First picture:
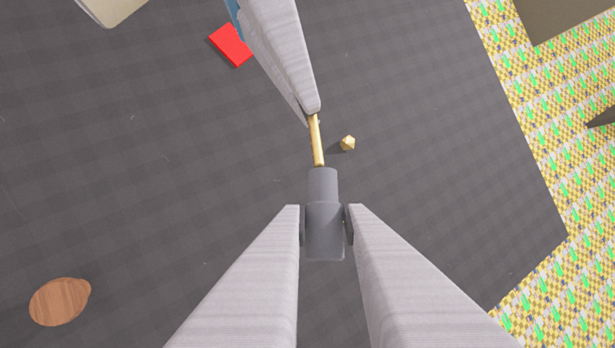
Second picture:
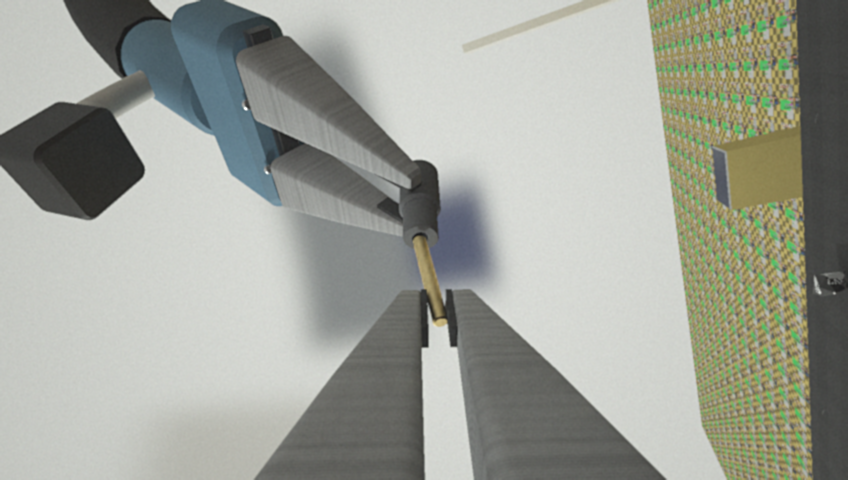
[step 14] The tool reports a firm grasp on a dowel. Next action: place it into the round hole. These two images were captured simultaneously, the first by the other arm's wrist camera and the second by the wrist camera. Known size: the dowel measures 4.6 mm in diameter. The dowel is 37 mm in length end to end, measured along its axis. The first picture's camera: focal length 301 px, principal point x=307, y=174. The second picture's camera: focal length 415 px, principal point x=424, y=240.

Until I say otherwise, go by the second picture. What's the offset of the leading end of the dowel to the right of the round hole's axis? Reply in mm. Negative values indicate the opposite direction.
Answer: -0.5
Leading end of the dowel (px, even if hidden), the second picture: x=419, y=240
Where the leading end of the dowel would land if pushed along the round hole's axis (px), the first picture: x=319, y=171
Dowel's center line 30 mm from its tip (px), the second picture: x=436, y=305
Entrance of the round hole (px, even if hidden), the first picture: x=322, y=171
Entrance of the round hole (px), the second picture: x=420, y=238
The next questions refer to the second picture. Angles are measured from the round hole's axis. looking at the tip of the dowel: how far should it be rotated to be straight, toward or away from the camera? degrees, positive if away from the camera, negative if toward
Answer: -5°
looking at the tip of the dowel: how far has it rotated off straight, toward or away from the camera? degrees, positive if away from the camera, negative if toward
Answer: +5°
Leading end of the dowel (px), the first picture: x=319, y=166
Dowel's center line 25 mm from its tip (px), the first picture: x=312, y=119
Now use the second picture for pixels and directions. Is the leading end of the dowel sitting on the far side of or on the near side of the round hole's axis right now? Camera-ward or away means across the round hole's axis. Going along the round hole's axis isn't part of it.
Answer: Near side
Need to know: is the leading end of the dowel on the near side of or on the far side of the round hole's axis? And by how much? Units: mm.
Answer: Near side, 1.3 mm
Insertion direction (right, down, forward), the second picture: [-0.02, -0.72, 0.69]
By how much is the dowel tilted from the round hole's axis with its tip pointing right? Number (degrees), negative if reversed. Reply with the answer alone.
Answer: -9
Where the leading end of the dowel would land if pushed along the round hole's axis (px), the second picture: x=419, y=235
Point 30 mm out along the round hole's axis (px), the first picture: x=320, y=109
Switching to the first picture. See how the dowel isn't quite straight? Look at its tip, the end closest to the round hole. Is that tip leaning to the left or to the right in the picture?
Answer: Right
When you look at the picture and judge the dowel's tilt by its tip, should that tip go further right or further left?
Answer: The tip should go further left.
